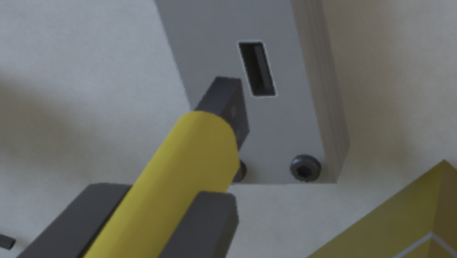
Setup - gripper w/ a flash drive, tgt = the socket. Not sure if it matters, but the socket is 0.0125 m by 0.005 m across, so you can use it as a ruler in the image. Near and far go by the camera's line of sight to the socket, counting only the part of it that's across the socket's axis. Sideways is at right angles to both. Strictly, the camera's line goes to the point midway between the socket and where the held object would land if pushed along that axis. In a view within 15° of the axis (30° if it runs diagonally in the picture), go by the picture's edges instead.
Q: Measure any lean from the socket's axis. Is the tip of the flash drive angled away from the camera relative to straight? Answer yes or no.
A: no
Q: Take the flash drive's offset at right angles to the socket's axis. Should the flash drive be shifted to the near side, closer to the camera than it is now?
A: No
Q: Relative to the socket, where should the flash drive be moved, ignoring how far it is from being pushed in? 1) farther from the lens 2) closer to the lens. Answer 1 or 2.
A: 1
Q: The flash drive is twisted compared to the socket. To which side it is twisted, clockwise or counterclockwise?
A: Clockwise
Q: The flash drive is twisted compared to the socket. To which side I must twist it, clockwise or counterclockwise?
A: Counterclockwise
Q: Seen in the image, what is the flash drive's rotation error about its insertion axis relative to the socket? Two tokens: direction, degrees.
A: clockwise 7
